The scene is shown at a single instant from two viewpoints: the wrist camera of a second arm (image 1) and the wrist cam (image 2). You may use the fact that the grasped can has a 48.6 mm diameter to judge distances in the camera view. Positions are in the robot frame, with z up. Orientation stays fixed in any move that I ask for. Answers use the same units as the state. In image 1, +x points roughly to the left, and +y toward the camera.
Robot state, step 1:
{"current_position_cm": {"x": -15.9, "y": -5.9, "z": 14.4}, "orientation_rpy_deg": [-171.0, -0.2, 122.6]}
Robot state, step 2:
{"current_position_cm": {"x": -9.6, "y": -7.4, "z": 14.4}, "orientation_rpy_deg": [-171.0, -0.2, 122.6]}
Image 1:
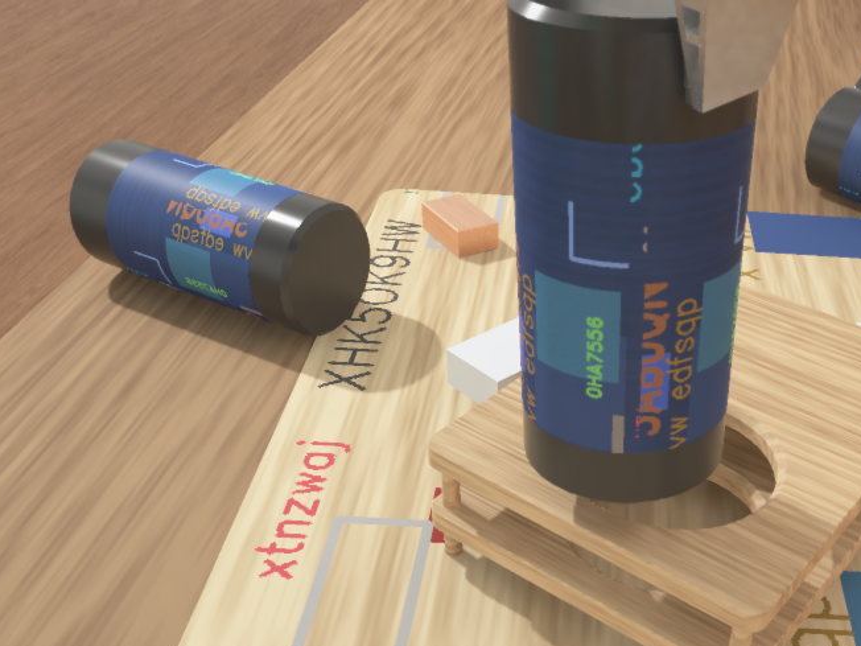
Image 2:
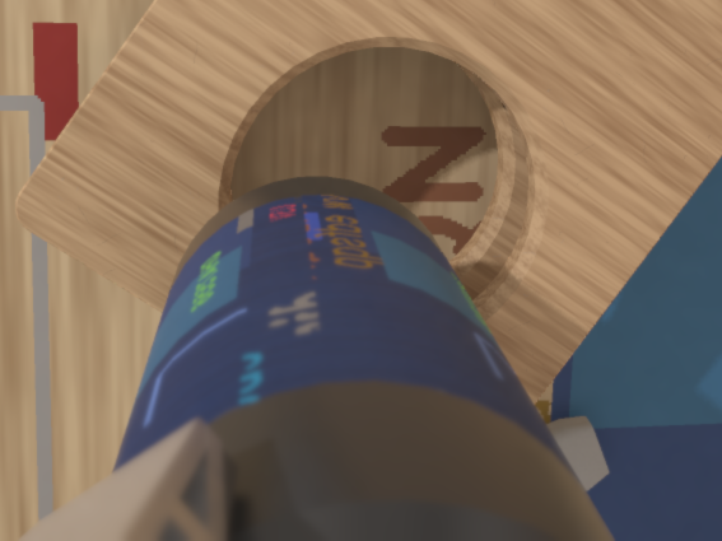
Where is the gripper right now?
{"x": -9.6, "y": -7.4, "z": 14.4}
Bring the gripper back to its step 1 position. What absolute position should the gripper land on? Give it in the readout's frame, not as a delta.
{"x": -15.9, "y": -5.9, "z": 14.4}
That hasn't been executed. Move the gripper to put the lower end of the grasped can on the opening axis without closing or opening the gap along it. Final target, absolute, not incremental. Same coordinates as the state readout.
{"x": -11.1, "y": -8.8, "z": 14.4}
